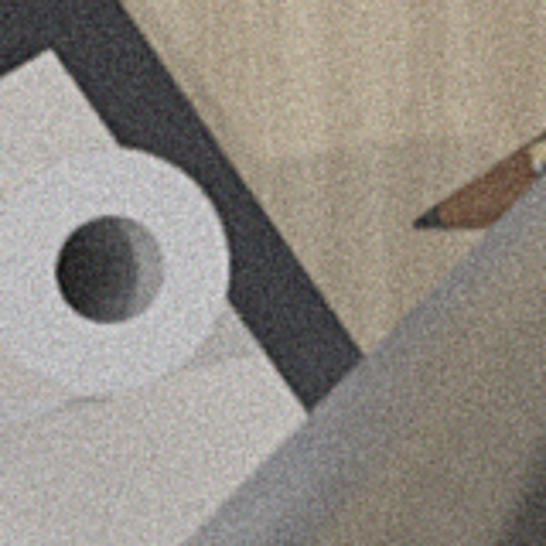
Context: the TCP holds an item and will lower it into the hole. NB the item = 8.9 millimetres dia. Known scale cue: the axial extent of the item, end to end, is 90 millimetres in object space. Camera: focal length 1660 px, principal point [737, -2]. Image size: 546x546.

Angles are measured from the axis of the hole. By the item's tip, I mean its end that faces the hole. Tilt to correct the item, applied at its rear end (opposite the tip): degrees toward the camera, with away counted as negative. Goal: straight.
6°
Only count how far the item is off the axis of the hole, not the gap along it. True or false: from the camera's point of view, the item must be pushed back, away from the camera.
False
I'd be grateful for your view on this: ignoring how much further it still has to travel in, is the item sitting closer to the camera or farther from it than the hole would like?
farther
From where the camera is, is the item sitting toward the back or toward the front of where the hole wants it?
back
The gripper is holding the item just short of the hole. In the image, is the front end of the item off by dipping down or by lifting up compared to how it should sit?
down
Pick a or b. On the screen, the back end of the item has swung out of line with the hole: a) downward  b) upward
b
